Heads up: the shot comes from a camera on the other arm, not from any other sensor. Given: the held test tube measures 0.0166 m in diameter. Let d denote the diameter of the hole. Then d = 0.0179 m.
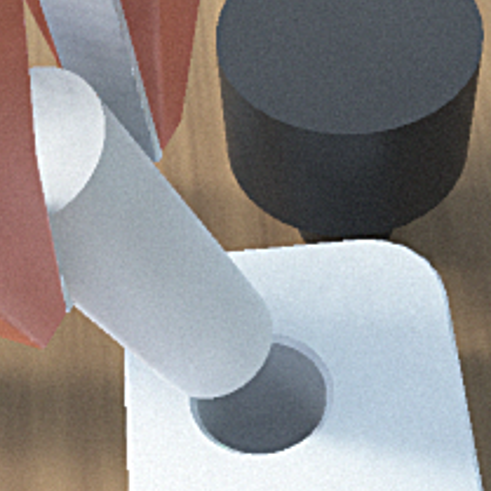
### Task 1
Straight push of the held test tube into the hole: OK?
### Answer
No. Tilt the held test tube's back end 17.1° to the right and 9.3° away from the viewer, pivoting on its tip. Shift the held test tube 5.2 mm to the right and 3.3 mm toward the viewer. Then push it straight in.
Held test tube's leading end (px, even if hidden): [215, 340]
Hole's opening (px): [261, 393]
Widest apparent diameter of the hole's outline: 131 px
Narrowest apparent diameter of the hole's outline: 112 px
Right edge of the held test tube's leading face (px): [268, 326]
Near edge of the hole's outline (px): [268, 450]
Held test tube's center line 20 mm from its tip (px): [153, 277]
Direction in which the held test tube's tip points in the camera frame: [0.31, 0.25, 0.92]
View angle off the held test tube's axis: 30.3°
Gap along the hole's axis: 9.2 mm
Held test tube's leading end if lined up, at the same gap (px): [257, 356]
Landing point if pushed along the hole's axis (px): [220, 377]
